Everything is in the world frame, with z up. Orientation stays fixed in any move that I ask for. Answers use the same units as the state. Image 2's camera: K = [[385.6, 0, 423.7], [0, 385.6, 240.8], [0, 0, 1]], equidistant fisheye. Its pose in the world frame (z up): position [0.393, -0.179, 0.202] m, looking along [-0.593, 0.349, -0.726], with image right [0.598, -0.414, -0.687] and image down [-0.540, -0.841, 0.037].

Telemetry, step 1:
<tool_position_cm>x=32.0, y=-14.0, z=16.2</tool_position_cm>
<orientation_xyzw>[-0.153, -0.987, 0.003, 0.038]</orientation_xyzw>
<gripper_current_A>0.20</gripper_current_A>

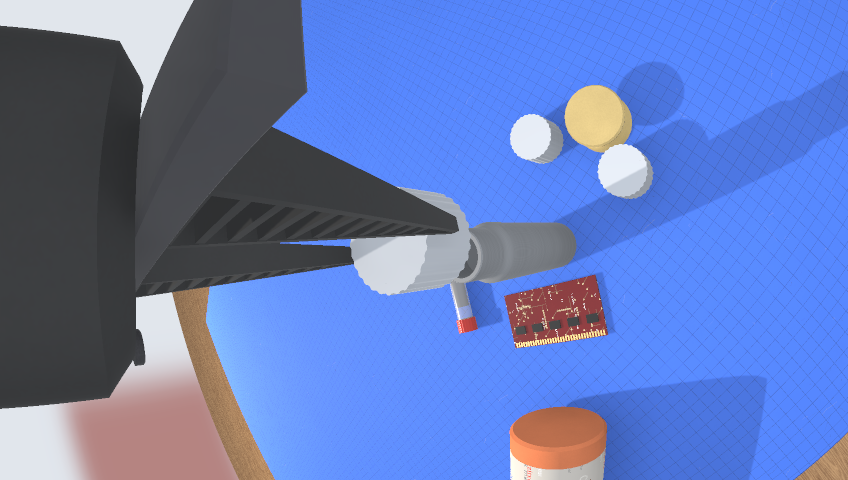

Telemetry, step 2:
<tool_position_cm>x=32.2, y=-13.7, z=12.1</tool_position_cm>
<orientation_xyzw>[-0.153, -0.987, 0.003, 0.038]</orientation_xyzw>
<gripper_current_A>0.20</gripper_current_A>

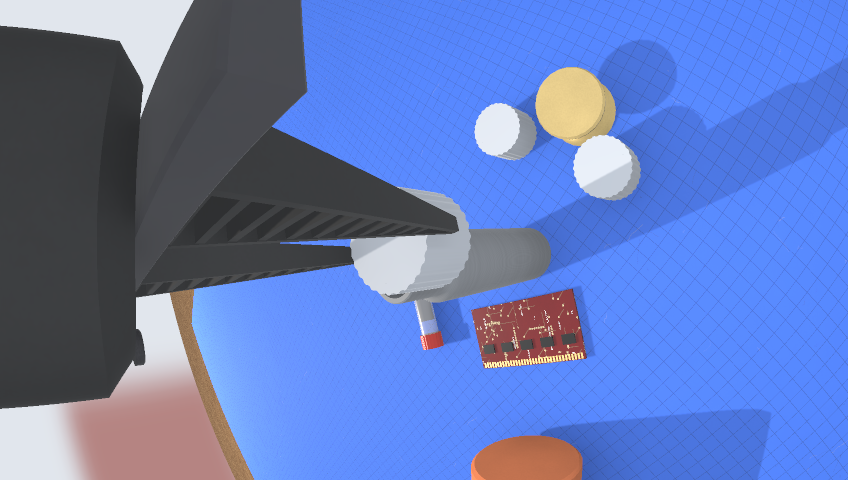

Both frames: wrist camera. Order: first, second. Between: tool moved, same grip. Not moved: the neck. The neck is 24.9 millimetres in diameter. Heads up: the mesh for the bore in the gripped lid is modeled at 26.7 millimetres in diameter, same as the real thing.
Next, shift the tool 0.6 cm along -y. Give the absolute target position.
x=32.2, y=-14.3, z=12.1
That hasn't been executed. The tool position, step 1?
x=32.0, y=-14.0, z=16.2
